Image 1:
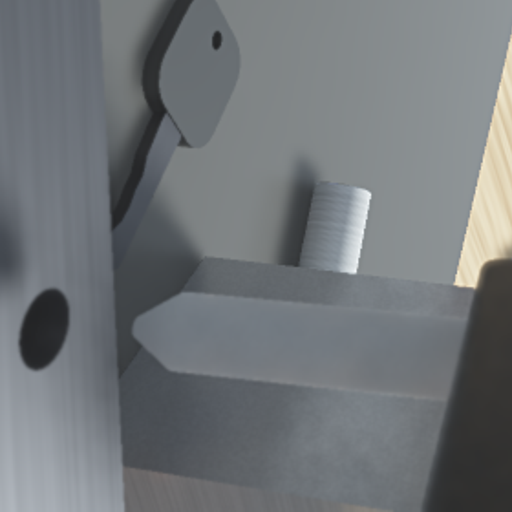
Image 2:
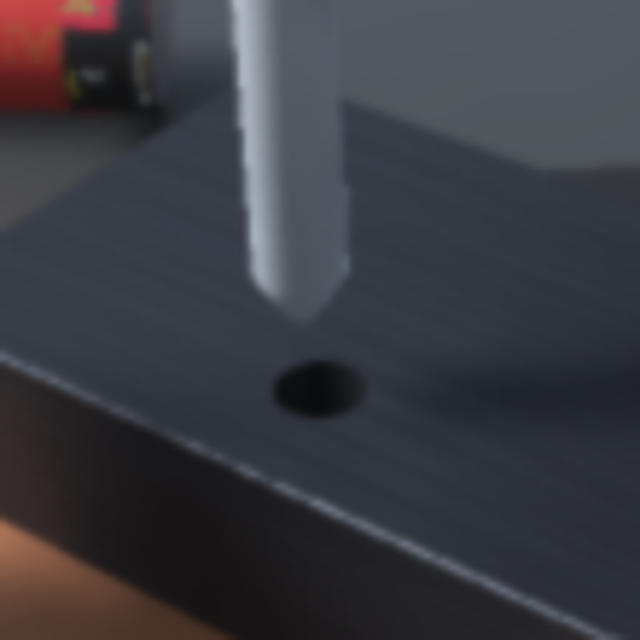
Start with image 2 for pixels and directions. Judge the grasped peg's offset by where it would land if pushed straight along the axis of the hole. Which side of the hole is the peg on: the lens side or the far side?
the lens side
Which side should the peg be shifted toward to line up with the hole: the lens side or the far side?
the far side
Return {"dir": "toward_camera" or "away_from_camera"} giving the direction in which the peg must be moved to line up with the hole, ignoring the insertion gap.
{"dir": "away_from_camera"}
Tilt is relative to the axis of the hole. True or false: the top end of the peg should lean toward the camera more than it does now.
False
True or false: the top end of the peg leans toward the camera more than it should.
True
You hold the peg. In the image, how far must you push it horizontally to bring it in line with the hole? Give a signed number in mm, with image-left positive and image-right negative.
-1 mm
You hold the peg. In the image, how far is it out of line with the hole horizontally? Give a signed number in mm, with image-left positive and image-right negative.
+1 mm
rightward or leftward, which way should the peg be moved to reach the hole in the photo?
rightward
